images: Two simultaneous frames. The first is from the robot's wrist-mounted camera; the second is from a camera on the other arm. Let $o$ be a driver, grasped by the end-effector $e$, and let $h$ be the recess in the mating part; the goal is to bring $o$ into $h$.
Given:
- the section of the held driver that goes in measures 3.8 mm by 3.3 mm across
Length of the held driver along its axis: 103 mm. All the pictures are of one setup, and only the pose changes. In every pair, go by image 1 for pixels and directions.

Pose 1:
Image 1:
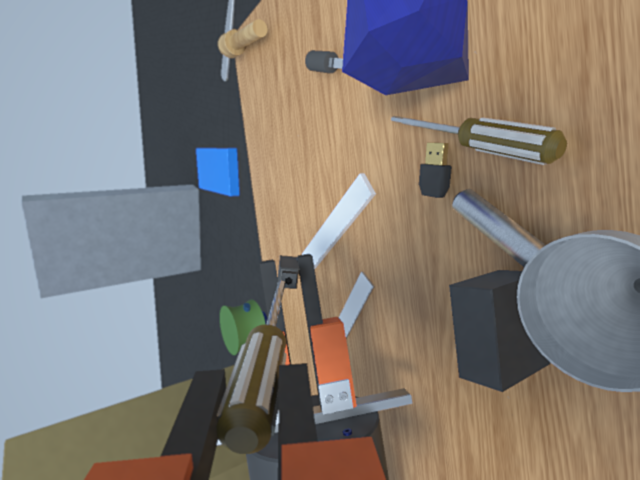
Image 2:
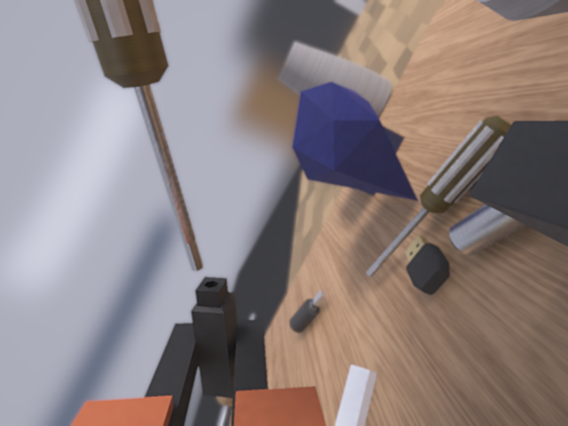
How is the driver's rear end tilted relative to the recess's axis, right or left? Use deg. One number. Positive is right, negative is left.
-6
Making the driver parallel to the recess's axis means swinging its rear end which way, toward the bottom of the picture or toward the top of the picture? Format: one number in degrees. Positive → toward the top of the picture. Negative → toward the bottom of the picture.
7
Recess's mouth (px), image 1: (288, 281)
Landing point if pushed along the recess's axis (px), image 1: (281, 281)
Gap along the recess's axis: 0.53 cm

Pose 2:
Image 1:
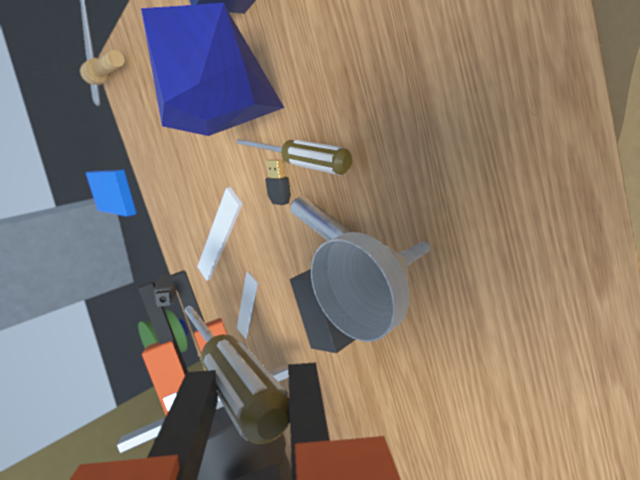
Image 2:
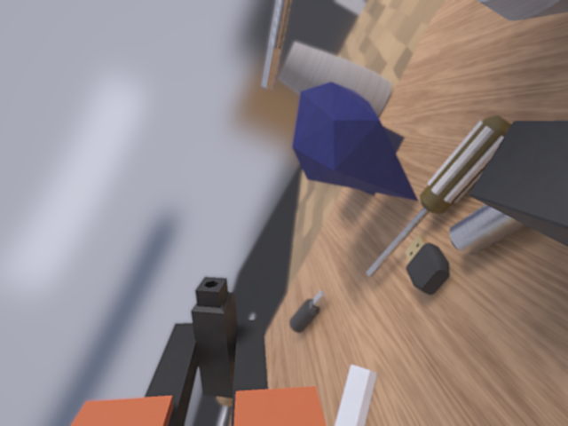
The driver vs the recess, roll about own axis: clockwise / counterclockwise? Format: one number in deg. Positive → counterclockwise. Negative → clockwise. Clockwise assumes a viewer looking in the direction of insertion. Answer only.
0
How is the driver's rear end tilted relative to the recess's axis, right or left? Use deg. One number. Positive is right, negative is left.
13
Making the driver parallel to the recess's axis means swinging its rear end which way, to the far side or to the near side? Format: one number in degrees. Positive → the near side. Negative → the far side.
-4
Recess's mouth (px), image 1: (162, 299)
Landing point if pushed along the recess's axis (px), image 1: (192, 279)
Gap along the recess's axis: 5.54 cm

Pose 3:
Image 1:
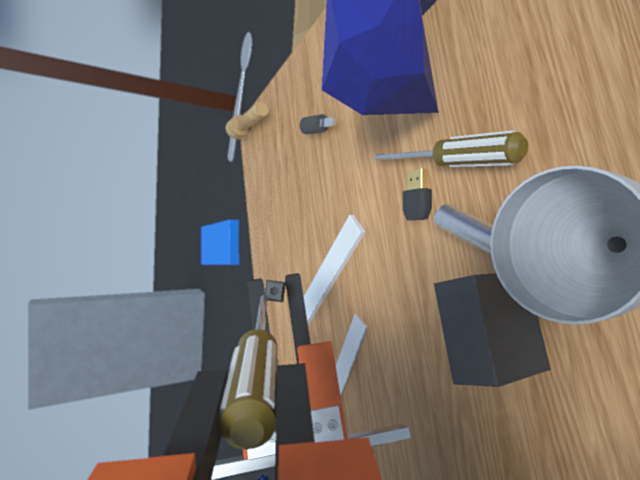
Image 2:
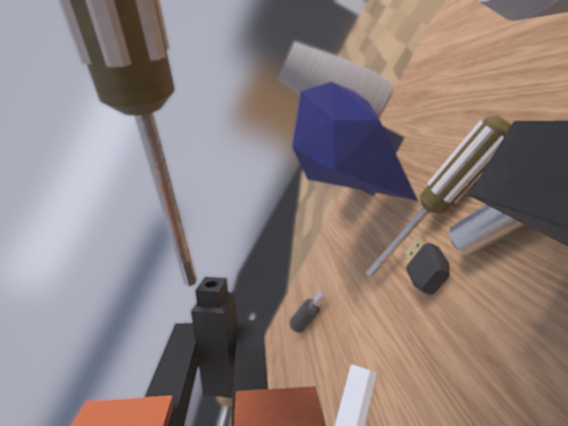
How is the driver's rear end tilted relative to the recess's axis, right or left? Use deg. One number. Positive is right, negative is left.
1
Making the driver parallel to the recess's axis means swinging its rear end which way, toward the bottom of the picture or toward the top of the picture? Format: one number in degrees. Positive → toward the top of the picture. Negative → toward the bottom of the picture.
17
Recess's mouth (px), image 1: (274, 291)
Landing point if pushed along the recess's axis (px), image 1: (264, 298)
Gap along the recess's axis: 0.26 cm

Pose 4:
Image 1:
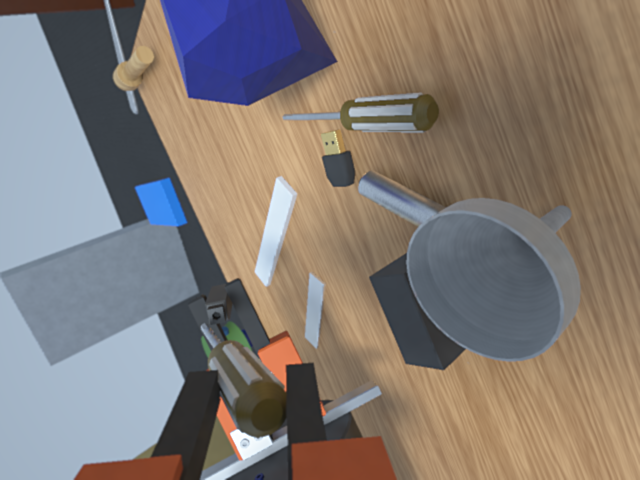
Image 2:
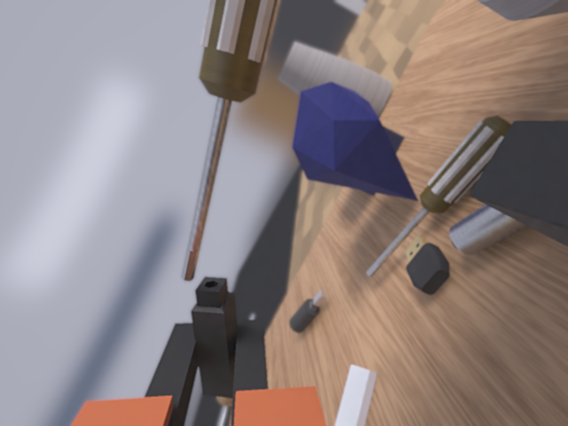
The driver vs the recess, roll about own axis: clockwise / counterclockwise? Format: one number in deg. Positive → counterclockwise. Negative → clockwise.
-7
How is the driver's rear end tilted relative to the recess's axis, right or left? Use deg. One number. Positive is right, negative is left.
12
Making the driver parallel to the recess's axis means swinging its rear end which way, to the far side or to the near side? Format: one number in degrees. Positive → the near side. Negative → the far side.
-12
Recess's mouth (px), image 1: (216, 316)
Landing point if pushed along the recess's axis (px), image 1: (205, 324)
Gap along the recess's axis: 0.32 cm
